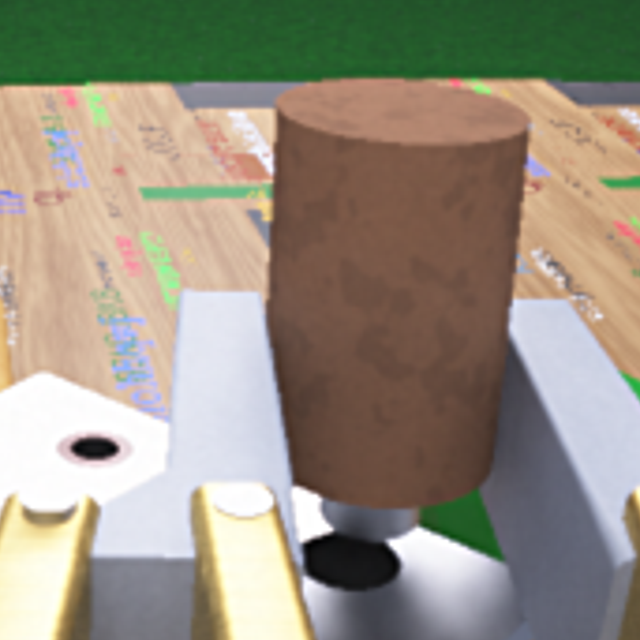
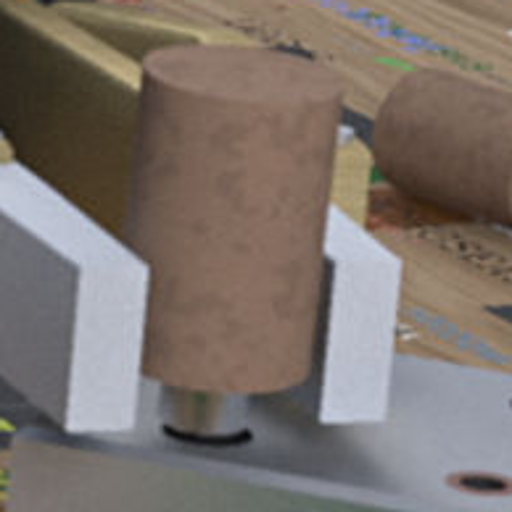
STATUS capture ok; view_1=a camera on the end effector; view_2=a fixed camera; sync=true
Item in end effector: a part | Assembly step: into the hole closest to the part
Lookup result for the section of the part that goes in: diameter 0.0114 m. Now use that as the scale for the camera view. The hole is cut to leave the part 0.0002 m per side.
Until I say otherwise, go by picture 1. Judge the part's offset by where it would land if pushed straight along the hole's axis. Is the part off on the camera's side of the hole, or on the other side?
the other side

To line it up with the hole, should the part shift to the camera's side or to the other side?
the camera's side

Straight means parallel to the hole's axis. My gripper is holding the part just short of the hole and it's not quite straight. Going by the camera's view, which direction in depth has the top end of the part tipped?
Away from the camera

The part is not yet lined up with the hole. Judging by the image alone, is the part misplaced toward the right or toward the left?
Toward the right

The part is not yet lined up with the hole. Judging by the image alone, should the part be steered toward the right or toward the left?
Toward the left
